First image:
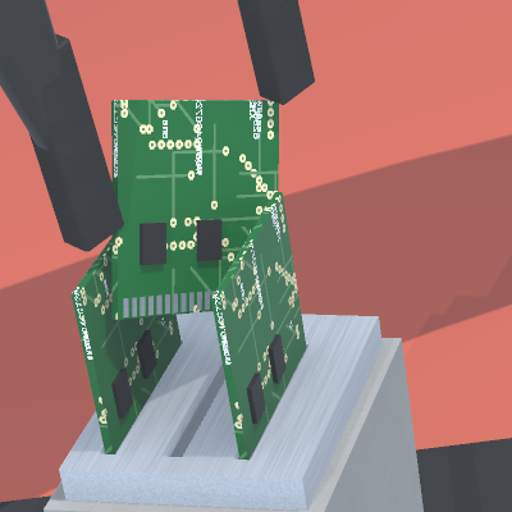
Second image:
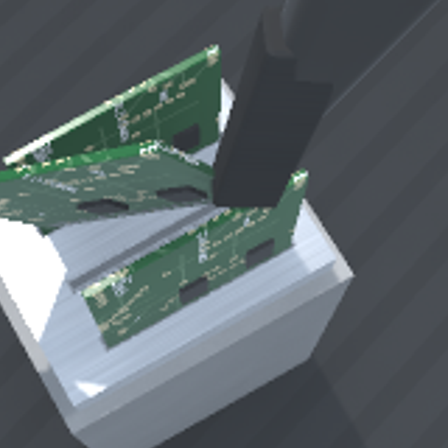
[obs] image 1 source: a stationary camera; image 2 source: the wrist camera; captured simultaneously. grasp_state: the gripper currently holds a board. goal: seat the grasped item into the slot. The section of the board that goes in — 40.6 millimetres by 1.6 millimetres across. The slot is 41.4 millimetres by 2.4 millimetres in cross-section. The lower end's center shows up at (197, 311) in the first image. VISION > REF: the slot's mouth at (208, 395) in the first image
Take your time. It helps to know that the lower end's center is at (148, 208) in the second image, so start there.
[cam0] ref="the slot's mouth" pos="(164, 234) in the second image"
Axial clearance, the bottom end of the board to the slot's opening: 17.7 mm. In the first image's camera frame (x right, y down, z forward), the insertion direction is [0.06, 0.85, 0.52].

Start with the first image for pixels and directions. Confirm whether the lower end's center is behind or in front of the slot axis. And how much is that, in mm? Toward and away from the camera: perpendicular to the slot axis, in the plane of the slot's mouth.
2.1 mm behind

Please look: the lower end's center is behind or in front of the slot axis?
Behind

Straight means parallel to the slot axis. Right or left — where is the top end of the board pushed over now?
It is pushed over to the right.

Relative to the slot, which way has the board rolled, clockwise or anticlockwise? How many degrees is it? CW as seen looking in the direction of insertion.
28° clockwise

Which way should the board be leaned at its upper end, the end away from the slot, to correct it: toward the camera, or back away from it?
Toward the camera

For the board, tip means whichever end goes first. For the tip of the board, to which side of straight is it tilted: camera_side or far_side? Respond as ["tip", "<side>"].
["tip", "camera_side"]

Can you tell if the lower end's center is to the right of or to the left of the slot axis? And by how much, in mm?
0.8 mm right

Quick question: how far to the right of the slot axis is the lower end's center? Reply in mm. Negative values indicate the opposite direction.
0.8
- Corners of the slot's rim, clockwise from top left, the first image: (234, 339), (245, 340), (181, 455), (169, 455)
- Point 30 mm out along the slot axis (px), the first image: (184, 262)
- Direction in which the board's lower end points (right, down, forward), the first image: [-0.03, 0.99, 0.13]
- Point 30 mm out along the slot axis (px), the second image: (155, 175)
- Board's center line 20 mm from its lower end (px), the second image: (94, 192)
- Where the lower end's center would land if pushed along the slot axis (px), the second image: (154, 240)
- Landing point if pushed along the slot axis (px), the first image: (211, 389)

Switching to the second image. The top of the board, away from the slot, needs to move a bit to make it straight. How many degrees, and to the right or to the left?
23° to the right
